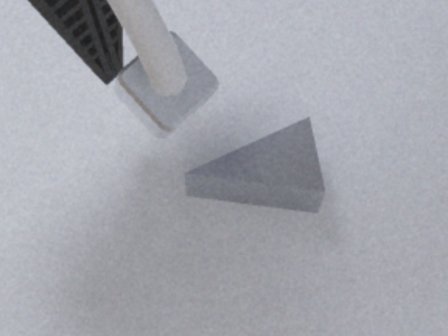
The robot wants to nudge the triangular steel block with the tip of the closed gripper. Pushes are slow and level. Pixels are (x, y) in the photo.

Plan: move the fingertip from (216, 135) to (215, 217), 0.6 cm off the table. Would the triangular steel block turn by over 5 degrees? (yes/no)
yes
